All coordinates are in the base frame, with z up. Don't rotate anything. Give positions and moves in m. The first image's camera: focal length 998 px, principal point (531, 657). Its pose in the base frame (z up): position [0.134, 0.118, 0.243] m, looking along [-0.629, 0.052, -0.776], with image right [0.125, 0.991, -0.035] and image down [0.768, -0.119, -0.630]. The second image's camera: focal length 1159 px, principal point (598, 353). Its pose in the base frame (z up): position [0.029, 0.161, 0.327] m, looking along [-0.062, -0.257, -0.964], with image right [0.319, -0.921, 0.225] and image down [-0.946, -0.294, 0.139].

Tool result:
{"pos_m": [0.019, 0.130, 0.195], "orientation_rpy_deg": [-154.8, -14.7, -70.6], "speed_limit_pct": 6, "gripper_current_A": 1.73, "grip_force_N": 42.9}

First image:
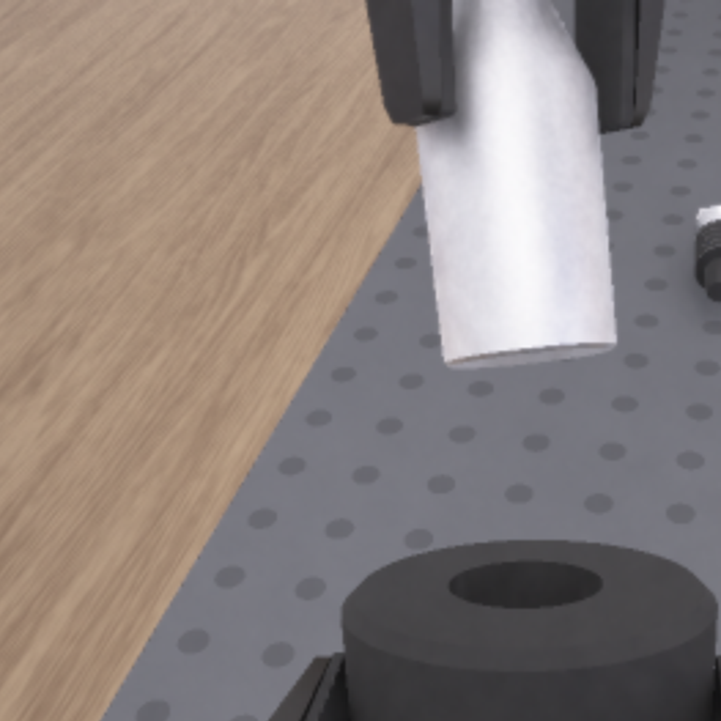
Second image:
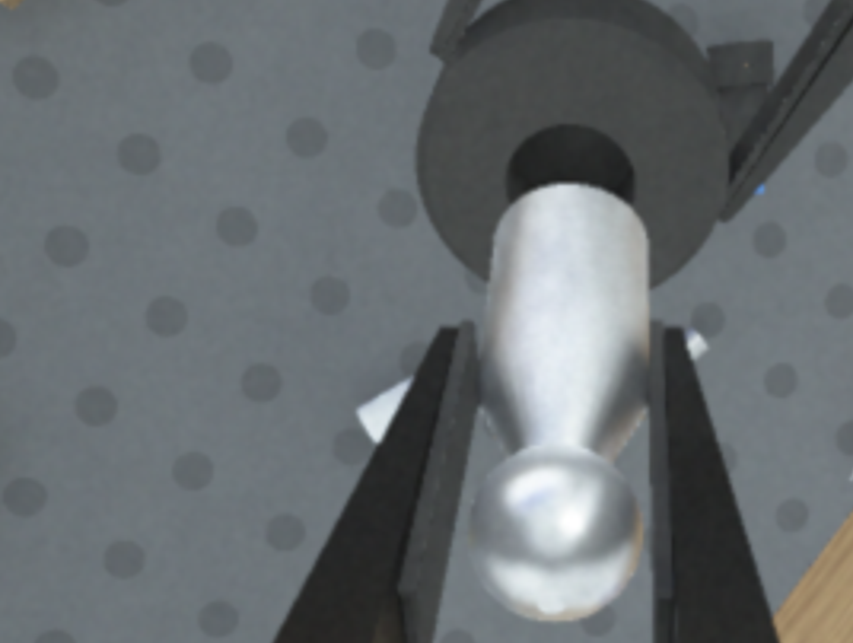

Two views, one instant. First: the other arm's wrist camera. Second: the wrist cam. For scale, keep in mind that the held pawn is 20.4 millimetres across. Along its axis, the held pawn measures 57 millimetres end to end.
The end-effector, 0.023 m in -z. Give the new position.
[0.019, 0.130, 0.172]

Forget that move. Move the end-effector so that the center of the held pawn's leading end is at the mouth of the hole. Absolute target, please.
[0.028, 0.127, 0.167]
